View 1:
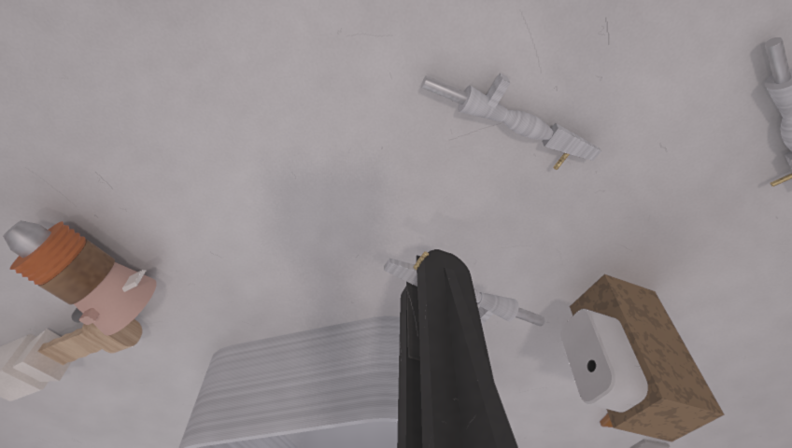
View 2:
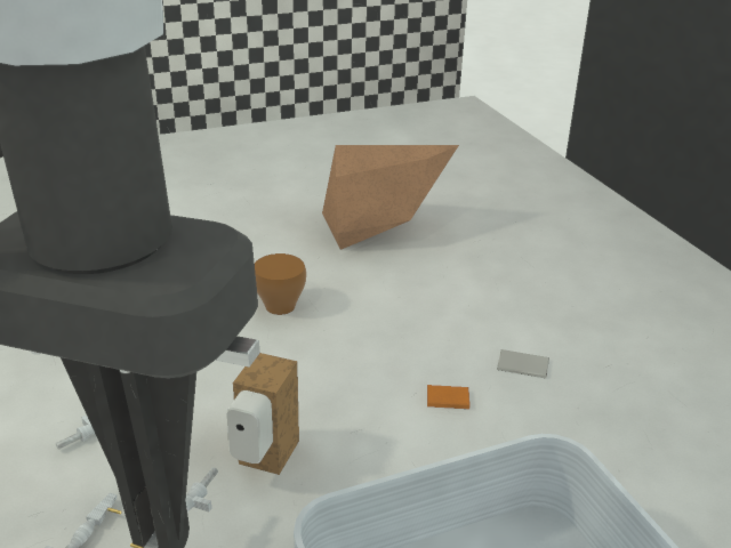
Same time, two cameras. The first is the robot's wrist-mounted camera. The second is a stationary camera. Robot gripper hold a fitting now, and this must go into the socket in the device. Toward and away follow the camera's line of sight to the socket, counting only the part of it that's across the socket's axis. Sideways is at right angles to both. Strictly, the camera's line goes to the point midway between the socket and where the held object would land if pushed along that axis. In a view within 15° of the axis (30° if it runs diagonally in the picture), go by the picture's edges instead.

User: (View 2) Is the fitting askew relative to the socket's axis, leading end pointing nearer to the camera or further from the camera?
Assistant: Nearer
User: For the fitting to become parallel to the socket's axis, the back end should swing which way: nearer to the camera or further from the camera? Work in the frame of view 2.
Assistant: Nearer
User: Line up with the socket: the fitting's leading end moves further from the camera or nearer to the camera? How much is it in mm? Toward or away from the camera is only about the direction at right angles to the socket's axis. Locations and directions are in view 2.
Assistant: 10.4 mm nearer
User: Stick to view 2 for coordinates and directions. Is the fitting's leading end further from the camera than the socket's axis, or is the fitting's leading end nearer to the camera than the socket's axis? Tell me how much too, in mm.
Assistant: 10.4 mm further
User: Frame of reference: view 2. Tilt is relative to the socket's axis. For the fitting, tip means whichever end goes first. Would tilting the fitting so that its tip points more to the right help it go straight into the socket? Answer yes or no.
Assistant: no
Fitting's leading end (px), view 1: (541, 321)
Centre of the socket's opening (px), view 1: (591, 365)
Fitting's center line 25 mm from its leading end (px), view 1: (479, 298)
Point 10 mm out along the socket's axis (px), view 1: (567, 359)
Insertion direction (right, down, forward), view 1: [0.92, 0.30, 0.25]
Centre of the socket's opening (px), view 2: (240, 427)
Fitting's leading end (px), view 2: (214, 470)
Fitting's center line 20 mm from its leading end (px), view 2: (190, 500)
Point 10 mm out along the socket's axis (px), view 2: (230, 441)
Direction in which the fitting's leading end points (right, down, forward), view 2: [0.39, -0.48, 0.79]
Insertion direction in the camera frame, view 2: [0.32, -0.49, 0.81]
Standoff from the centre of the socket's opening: 19.8 mm
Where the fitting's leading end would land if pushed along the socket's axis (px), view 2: (234, 441)
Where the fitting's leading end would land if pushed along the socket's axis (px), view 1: (589, 335)
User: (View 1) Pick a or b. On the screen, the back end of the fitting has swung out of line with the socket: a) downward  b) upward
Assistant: b
